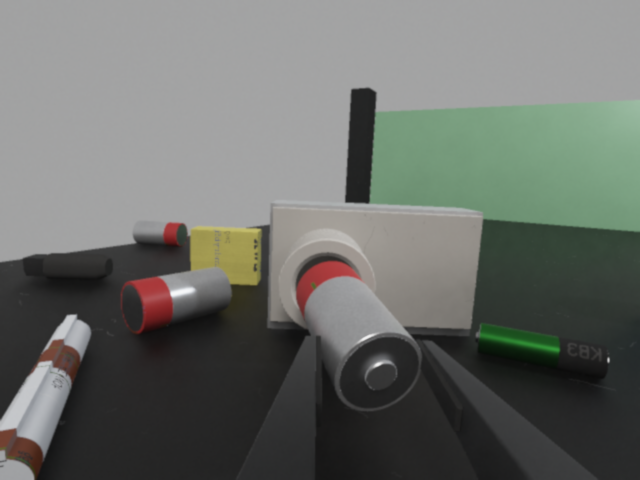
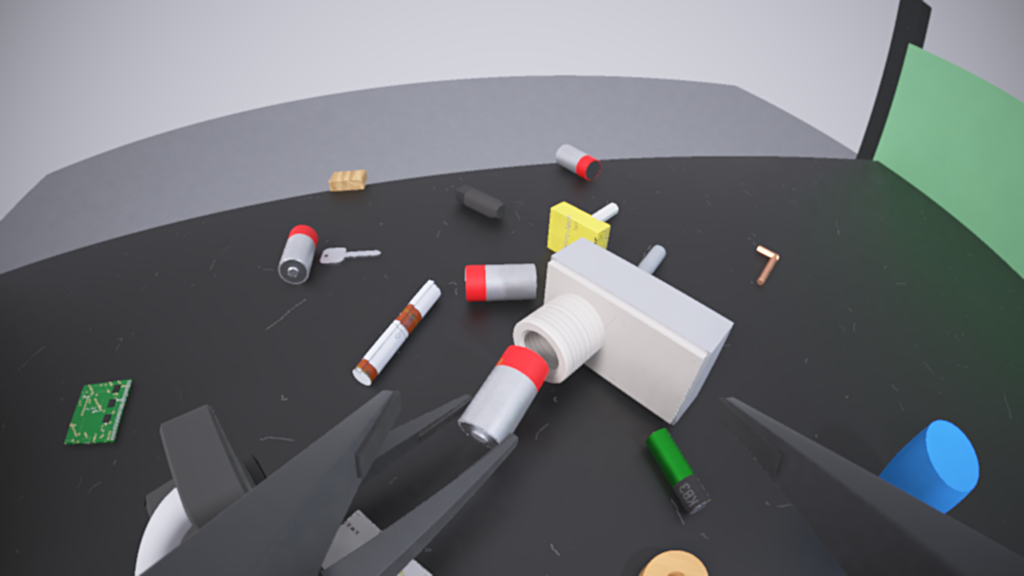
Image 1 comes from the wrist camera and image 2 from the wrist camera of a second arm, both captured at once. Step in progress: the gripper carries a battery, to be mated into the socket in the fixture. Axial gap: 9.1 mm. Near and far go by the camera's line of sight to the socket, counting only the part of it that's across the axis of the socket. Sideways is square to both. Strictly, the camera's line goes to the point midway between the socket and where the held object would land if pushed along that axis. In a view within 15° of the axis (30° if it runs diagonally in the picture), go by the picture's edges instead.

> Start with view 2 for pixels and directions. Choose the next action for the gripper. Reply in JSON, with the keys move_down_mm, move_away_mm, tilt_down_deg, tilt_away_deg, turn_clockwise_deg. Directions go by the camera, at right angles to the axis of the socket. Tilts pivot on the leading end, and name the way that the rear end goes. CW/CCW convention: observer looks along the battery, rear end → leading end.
{"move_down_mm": 0.3, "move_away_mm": 1.0, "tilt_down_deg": -18, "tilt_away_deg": -1, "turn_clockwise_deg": 0}
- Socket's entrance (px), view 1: (326, 287)
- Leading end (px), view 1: (328, 291)
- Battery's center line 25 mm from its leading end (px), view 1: (349, 325)
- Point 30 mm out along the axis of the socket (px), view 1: (328, 312)
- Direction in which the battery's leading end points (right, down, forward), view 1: [-0.27, -0.32, 0.91]
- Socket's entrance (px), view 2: (538, 353)
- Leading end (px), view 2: (528, 360)
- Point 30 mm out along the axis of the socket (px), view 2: (499, 382)
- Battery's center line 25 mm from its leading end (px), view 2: (505, 396)
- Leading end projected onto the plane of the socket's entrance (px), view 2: (539, 352)
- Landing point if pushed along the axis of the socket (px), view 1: (327, 285)
